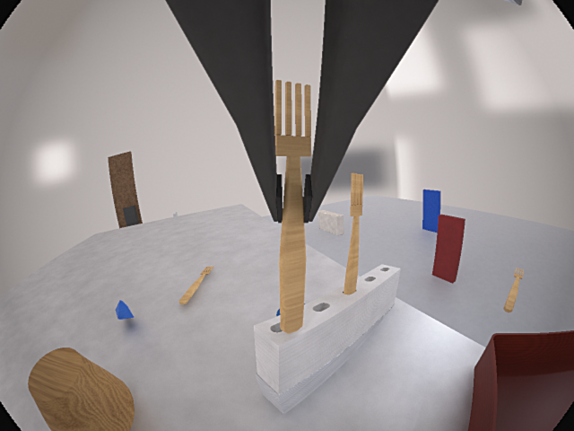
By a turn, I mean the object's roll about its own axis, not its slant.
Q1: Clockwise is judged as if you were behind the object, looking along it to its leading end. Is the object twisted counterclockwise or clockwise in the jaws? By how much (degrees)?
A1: Counterclockwise, 25°
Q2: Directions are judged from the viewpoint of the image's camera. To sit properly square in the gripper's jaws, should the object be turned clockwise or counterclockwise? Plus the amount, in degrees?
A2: Clockwise, 25°
